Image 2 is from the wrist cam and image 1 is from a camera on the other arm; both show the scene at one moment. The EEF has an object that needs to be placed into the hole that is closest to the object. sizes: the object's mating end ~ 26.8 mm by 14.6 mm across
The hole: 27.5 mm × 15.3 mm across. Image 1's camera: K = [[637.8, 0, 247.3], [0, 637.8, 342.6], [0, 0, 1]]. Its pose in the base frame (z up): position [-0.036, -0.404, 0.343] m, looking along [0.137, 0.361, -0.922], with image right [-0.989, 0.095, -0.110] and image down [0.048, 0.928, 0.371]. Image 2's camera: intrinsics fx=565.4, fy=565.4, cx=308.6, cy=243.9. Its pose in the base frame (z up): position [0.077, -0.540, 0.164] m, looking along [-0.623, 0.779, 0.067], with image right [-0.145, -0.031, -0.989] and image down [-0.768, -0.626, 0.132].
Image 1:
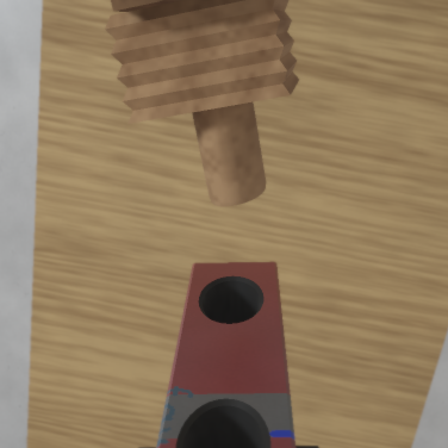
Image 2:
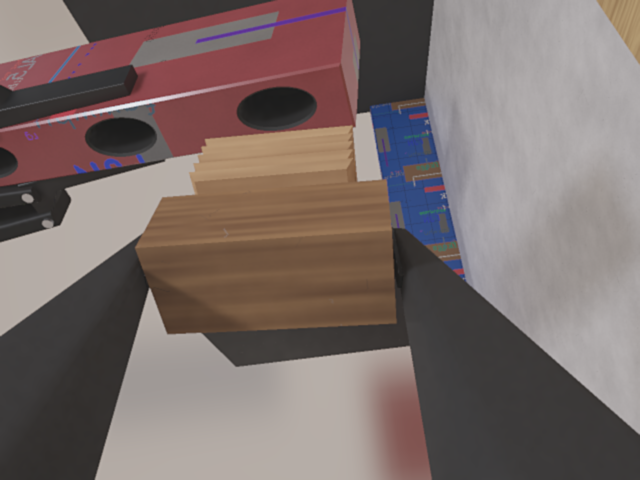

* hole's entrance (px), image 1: (231,298)
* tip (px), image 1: (238,193)
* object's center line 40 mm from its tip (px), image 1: (207,22)
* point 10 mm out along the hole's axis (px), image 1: (230,263)
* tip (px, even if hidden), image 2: (294,154)
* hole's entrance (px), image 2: (276,109)
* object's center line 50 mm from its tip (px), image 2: (277,245)
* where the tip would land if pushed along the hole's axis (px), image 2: (301,111)
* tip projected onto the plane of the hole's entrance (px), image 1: (240,284)
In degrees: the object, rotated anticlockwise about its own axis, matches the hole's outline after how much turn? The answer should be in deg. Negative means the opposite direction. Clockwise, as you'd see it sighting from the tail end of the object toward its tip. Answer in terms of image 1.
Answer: 6.5
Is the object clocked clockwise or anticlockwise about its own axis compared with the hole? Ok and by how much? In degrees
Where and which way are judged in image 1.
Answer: clockwise, 6.5°
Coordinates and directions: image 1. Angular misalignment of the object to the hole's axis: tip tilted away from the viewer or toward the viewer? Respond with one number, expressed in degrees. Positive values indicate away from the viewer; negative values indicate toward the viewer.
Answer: -4.0
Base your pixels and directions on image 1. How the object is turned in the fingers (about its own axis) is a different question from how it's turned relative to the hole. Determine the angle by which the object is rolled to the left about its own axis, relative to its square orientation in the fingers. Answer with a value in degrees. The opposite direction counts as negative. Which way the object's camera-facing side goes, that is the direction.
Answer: -7.2
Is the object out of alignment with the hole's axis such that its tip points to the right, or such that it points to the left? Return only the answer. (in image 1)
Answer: right
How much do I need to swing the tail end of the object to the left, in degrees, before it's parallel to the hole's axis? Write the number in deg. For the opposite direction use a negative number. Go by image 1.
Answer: -9.0
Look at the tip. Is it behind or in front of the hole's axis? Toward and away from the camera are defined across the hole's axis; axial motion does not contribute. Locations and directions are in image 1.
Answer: behind
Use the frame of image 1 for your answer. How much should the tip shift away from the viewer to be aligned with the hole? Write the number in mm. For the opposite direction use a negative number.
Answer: -8.6
